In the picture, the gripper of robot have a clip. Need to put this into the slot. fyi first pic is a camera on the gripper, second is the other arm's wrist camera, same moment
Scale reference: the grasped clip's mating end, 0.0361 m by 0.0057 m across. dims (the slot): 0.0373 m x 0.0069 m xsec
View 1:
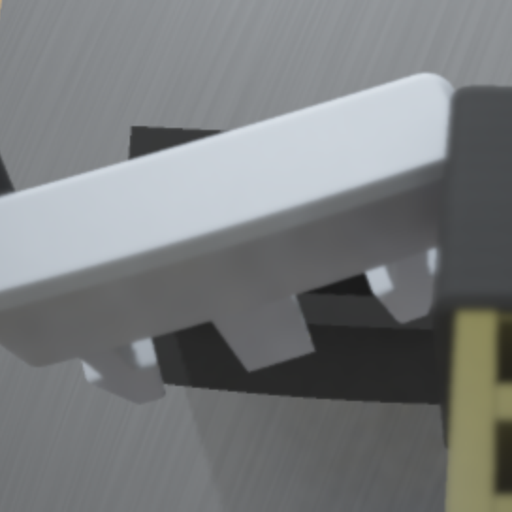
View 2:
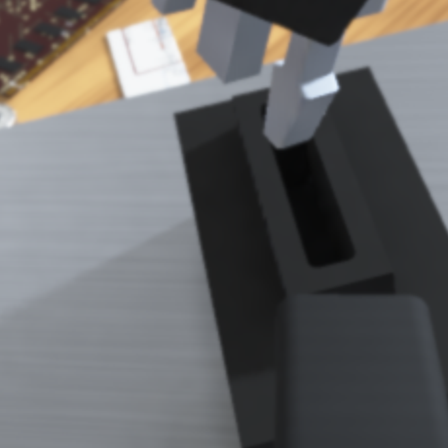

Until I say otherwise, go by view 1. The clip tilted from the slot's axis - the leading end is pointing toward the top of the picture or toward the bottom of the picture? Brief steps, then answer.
Leading end at (274, 337)
30 mm back along its center line: (214, 225)
If it were straight, that would be at (175, 355)
The difference has a component of 132.5 px toward the top of the picture
At about 13.31 px/mm, that's 132.5 / 13.31 = 10.0 mm
Its tail end leans asin(10.0 / 30) = 19° that way, so its leading end points toward the bottom of the picture
Answer: Down
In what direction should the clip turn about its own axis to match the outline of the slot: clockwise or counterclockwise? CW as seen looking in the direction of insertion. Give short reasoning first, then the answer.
Across its leading end, its midline runs from (128, 380) to (421, 289)
Matched to the slot, that would run from (125, 322) to (431, 347)
So it's rolled about 23° counterclockwise
Answer: Clockwise
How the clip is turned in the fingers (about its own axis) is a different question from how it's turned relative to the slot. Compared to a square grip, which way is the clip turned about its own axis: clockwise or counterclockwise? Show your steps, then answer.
Across its leading end, its midline runs from (128, 380) to (421, 289)
Square in the fingers, that would run from (125, 320) to (431, 348)
So it's rolled about 24° counterclockwise
Answer: Counterclockwise
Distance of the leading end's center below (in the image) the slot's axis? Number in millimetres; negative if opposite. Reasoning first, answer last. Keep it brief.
Leading end at (274, 337), slot at (316, 267)
Gap along the axis ≈ 24.0 mm
Pushed straight in, it lands at (319, 329)
Its miss has a component of 61.1 px toward the bottom of the picture
Scale that way ≈ 7.64 px/mm
Offset = 61.1 / 7.64 = 8.0 mm
Answer: 8.0
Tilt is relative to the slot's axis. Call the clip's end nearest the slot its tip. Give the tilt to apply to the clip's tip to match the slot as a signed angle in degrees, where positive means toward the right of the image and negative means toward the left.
+4°
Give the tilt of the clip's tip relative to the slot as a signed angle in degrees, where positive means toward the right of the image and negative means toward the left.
-4°
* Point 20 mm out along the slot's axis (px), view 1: (280, 263)
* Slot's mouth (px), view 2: (303, 174)
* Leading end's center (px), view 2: (227, 65)
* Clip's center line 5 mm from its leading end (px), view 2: (233, 36)
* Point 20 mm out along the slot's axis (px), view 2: (287, 72)
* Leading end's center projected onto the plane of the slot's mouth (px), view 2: (253, 189)
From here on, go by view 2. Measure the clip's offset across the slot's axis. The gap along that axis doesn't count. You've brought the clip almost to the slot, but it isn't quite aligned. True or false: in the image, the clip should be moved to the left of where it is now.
False
